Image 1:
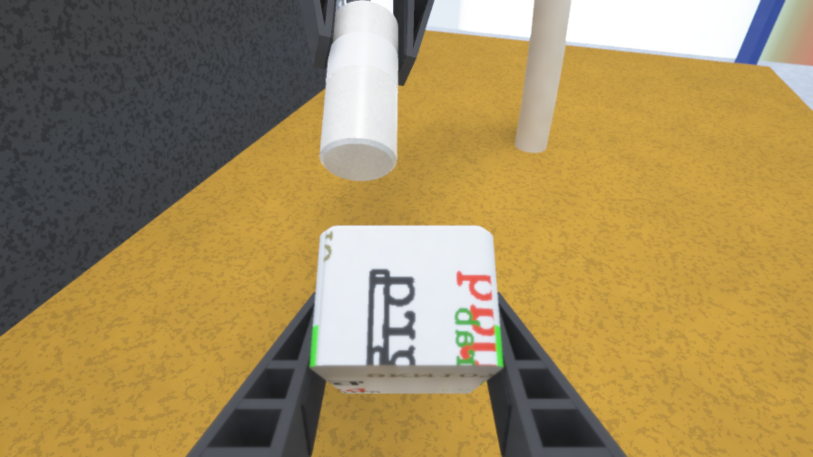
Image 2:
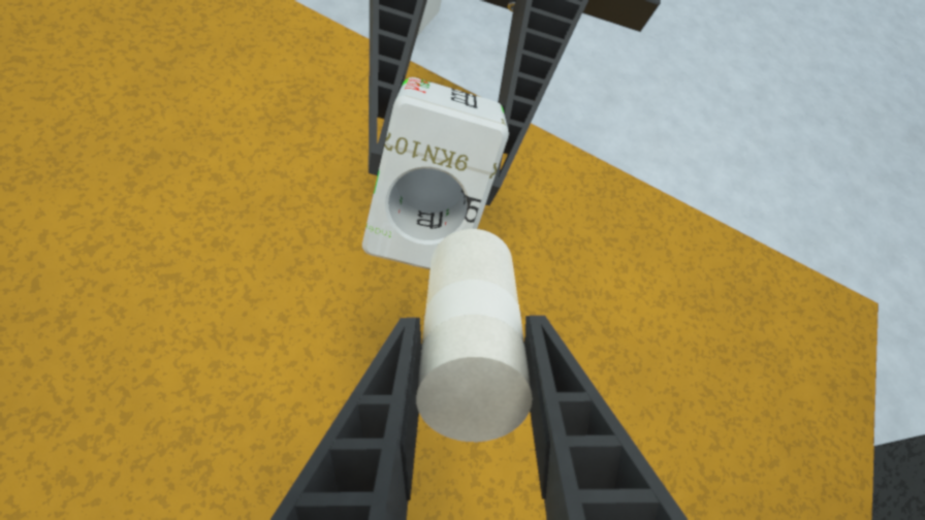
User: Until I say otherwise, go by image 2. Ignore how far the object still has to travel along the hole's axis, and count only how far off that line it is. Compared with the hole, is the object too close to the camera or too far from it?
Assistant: Too far
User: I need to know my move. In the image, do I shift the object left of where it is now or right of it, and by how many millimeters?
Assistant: Left of it, 12 mm
